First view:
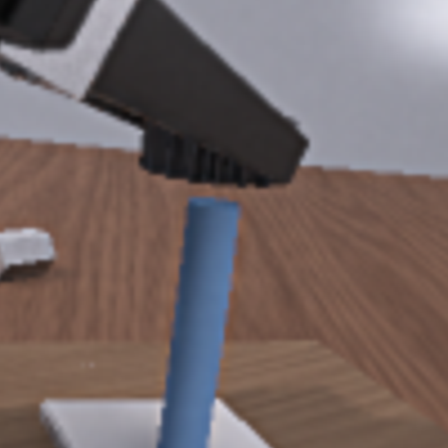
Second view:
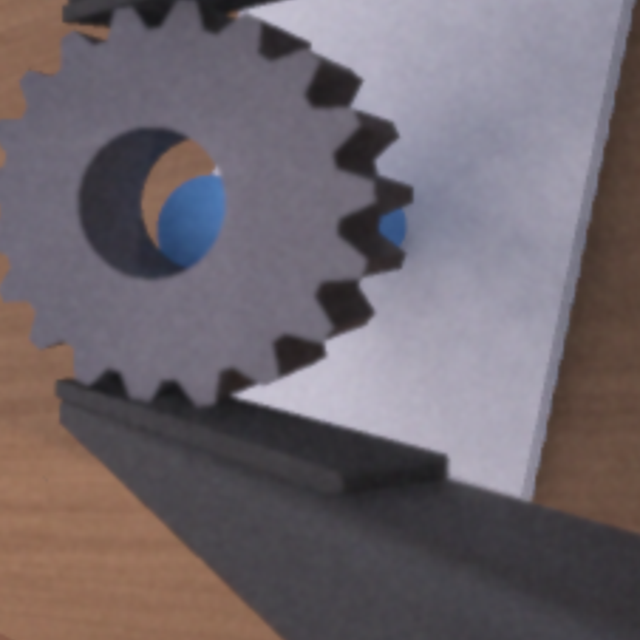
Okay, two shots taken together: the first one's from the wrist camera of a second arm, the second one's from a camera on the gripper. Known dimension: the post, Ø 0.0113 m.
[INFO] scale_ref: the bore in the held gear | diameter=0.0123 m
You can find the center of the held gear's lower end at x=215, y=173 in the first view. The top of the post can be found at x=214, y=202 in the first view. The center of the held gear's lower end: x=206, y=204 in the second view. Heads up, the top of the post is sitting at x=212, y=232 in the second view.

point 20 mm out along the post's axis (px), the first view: x=224, y=109
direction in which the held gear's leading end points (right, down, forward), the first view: [-0.09, 0.99, 0.07]
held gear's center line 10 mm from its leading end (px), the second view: x=160, y=203
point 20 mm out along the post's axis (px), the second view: x=119, y=236
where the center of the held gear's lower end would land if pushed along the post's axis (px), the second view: x=234, y=204
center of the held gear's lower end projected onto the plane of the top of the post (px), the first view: x=212, y=205
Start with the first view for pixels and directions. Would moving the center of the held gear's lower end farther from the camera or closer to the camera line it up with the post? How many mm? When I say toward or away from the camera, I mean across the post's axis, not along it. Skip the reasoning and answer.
farther, 3 mm
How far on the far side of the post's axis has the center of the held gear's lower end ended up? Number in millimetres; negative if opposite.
-3
